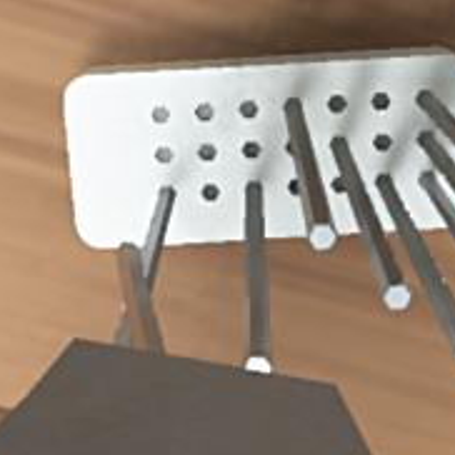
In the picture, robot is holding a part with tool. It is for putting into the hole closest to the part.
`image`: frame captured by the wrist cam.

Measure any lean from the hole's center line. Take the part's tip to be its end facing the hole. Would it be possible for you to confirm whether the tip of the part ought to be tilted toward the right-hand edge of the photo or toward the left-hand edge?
It ought to be tilted toward the right-hand edge.
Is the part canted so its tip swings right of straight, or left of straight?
Left
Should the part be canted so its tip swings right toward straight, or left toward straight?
Right
